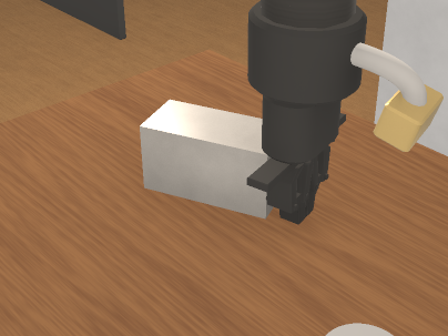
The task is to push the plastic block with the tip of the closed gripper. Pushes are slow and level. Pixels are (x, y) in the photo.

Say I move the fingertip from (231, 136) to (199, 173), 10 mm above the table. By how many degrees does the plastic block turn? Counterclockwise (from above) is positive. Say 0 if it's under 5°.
48
